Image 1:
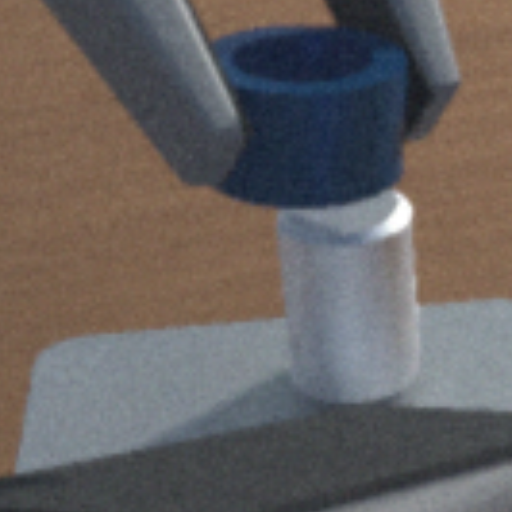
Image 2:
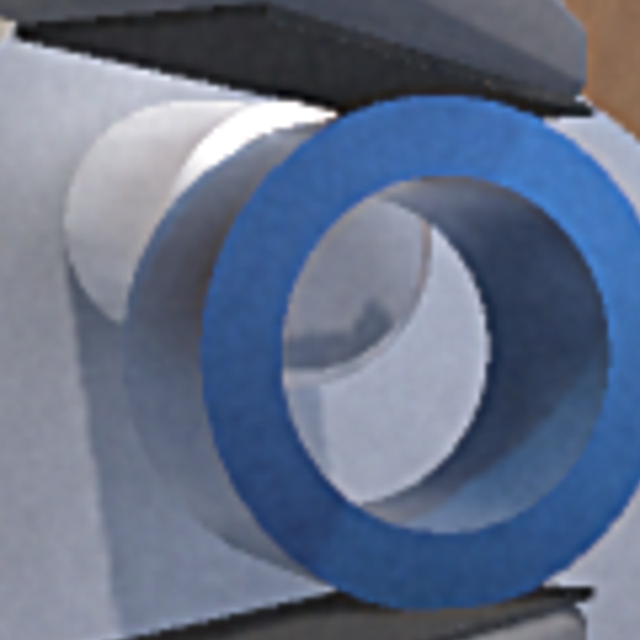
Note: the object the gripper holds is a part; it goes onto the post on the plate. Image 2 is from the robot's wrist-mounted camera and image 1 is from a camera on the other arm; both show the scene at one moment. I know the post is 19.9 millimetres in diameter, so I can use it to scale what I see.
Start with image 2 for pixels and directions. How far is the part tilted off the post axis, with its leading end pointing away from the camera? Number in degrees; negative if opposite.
2
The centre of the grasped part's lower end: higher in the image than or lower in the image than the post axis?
Lower
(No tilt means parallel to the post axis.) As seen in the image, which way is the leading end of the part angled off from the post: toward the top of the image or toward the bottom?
bottom
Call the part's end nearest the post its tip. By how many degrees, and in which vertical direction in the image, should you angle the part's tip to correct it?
6° up
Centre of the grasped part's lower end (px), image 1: [303, 170]
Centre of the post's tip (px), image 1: [342, 206]
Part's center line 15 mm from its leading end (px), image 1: [302, 72]
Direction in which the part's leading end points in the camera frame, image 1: [-0.05, 0.93, 0.37]
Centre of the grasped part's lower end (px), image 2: [346, 349]
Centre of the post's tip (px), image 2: [307, 248]
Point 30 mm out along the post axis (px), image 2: [502, 287]
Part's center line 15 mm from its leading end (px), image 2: [438, 353]
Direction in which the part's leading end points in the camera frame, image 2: [-0.48, -0.02, 0.88]
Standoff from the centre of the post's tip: 8 mm
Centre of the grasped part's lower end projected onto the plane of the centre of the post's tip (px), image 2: [303, 335]
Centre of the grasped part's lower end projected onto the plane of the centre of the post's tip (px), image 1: [307, 219]
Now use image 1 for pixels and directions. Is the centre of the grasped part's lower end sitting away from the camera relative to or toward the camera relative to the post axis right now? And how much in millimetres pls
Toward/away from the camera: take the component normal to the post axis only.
Toward, 3 mm
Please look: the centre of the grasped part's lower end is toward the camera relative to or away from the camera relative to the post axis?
Toward
